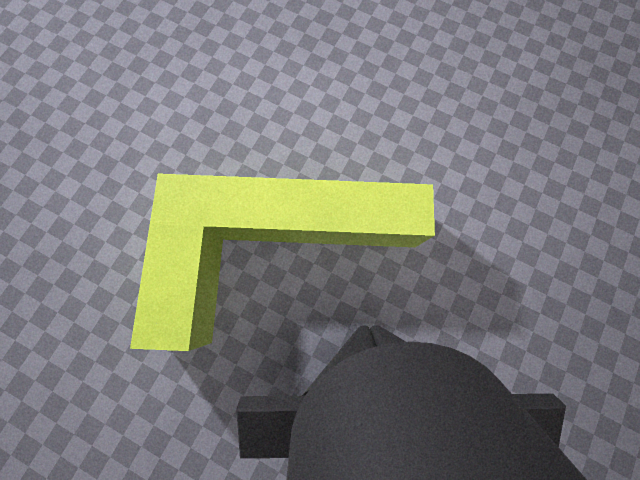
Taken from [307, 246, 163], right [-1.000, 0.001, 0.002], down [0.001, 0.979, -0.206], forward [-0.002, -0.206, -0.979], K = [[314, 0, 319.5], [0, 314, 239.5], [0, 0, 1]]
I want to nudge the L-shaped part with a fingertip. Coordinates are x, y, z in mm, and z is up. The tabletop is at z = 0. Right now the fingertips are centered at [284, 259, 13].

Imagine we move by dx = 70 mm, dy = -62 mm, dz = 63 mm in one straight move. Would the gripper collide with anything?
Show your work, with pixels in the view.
Path of the gripper's tip: [369, 334] to [165, 142]
Height above the table: 13 mm to 76 mm
Nothing is in the way.
Answer: No.
